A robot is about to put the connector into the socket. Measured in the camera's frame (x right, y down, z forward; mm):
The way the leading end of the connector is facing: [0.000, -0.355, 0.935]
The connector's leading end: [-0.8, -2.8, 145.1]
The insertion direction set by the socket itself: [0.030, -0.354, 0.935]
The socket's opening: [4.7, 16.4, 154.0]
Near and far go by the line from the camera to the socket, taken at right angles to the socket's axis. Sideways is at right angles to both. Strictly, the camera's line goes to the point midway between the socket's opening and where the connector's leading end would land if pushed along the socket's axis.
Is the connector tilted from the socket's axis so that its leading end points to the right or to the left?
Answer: left
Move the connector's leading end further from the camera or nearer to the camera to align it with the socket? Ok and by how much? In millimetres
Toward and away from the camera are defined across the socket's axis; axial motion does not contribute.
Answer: further, 20.9 mm
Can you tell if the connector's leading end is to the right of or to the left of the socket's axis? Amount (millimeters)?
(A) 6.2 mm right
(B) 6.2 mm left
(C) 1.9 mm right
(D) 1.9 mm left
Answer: B
